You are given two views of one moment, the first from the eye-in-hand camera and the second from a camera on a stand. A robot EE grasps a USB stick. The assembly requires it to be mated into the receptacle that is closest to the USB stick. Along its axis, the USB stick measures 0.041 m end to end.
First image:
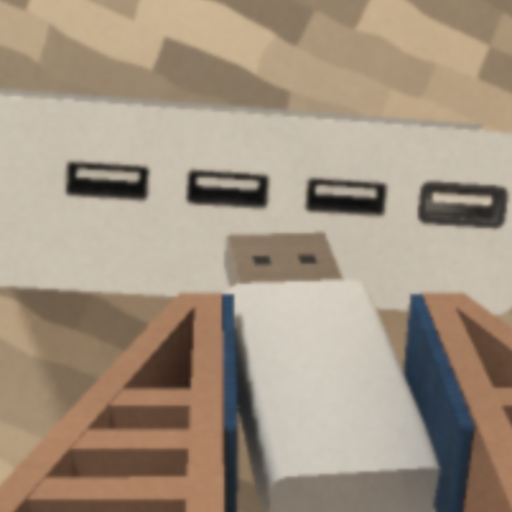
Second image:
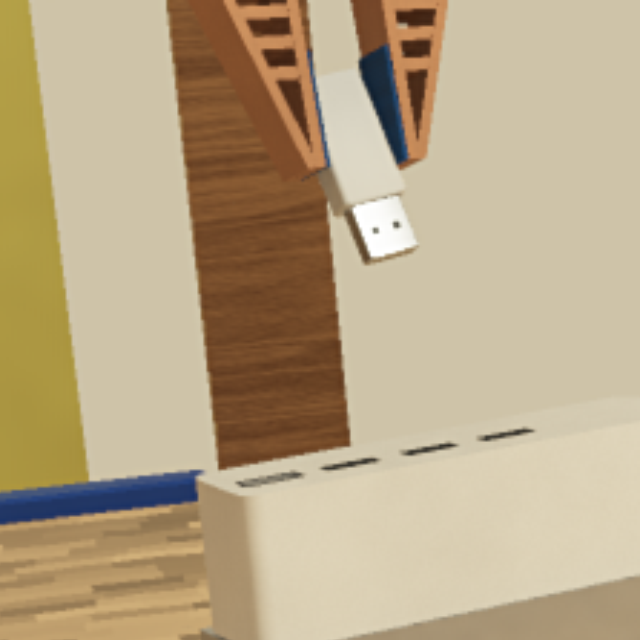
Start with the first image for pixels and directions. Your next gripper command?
Tilt the USB stick's rear end 5° left and 26° up in the image, pivoting on its tip. Roll it 4° clockwise, as seen from its rear end. Shift the USB stick 2.8 mm left and 3.7 mm up in the image. Then slide it straight in.

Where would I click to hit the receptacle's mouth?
(227, 189)

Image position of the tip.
(274, 248)

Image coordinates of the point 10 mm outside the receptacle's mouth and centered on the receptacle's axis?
(232, 194)

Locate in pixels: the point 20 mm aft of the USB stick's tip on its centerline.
(307, 354)

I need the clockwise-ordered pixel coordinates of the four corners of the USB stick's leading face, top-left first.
(225, 233), (325, 231), (321, 262), (223, 265)

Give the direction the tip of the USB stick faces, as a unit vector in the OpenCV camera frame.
[-0.14, -0.60, 0.79]

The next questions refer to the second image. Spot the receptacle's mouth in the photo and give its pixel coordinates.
(429, 449)

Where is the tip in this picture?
(391, 256)

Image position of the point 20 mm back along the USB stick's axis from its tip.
(357, 170)

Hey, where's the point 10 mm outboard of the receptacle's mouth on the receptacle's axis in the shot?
(424, 403)

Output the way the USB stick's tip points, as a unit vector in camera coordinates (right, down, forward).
[0.37, 0.93, -0.05]

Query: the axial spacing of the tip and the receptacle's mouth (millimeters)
41.9

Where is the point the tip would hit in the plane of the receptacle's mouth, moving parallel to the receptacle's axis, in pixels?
(409, 449)

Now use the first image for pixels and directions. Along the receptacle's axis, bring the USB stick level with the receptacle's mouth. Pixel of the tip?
(245, 212)

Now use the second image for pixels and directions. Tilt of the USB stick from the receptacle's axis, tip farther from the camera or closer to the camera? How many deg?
21° closer

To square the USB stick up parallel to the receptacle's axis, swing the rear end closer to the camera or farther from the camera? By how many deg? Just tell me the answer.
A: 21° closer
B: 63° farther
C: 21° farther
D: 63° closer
A
